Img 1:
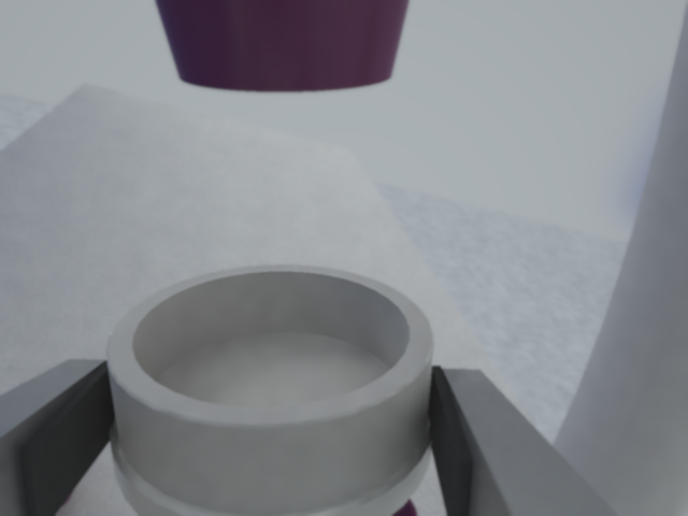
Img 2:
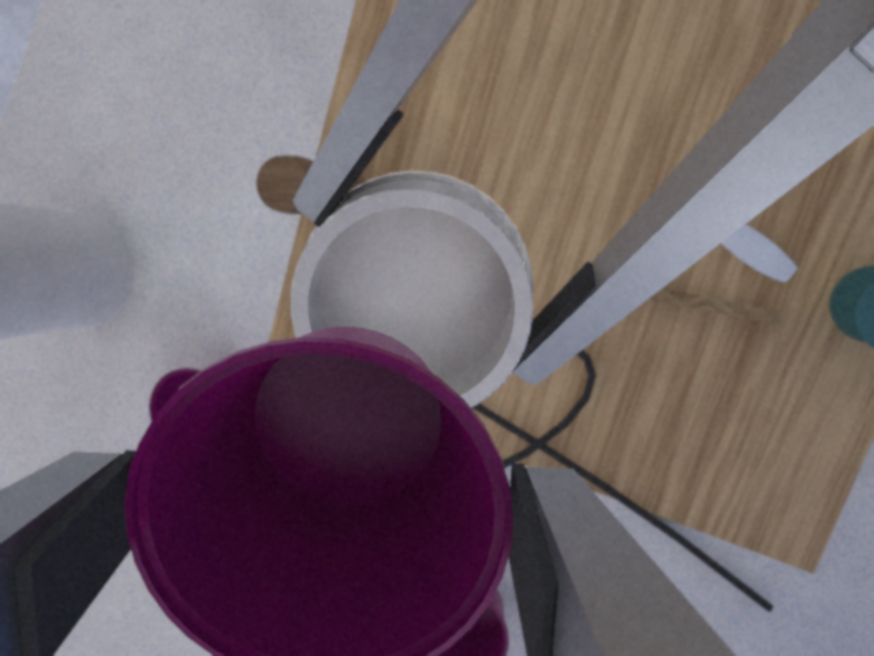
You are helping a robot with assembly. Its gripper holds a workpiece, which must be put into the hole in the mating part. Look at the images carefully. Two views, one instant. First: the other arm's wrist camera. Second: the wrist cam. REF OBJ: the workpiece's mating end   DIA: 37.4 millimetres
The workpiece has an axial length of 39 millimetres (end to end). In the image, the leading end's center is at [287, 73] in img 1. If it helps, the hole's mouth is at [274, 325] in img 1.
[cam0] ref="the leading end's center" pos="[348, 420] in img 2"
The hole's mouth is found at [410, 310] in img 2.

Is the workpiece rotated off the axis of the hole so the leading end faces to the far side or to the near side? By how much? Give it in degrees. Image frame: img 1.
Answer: Far side, 2.8°
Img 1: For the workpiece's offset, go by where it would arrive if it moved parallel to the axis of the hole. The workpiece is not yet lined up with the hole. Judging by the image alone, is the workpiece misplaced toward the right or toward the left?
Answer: Toward the right
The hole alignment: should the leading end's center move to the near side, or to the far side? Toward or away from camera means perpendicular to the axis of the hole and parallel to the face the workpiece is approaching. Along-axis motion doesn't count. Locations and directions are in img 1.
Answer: Near side
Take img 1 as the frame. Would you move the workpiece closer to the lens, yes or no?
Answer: Yes
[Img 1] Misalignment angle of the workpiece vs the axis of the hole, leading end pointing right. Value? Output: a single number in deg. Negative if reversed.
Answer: 1.0
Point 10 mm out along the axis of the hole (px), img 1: [273, 276]
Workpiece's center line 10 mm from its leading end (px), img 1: [284, 13]
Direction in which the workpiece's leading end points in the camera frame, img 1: [0.00, 0.90, 0.43]
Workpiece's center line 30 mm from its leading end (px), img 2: [328, 496]
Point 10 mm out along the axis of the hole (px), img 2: [408, 323]
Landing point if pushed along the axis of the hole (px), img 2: [374, 344]
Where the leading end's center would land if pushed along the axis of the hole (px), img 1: [290, 296]
